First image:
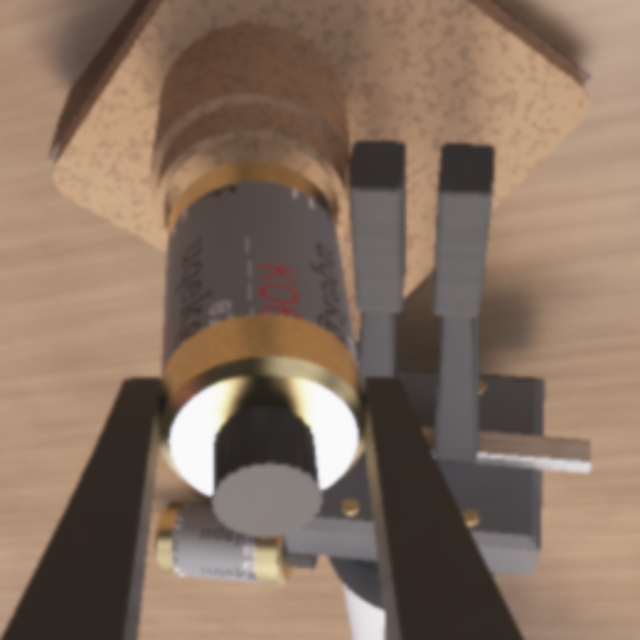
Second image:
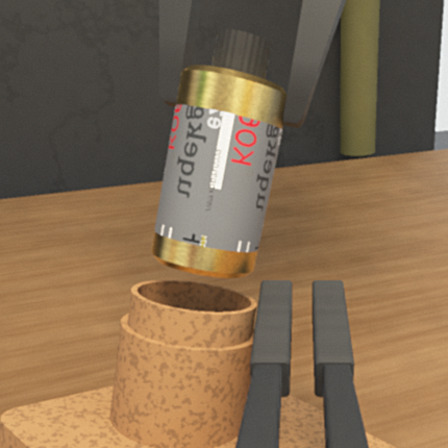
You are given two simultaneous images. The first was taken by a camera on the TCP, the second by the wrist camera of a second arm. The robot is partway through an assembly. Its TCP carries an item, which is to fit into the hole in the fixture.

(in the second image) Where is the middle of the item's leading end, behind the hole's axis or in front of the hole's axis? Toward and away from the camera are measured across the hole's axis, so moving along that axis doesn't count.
behind
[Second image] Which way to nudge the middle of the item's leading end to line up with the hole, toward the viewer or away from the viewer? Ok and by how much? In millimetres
toward, 3 mm
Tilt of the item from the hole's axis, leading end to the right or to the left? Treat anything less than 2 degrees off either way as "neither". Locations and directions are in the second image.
left
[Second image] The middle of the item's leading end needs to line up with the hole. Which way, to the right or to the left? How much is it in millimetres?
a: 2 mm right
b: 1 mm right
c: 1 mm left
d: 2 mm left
c
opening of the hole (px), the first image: [251, 215]
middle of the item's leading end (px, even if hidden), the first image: [251, 229]
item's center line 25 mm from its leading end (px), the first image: [256, 308]
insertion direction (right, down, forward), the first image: [0.00, -0.69, 0.73]
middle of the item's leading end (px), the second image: [202, 266]
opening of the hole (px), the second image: [195, 295]
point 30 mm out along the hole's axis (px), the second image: [208, 202]
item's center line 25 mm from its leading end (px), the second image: [216, 189]
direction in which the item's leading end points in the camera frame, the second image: [-0.21, 0.97, 0.16]
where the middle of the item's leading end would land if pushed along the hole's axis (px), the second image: [198, 293]
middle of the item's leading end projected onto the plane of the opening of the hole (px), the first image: [251, 202]
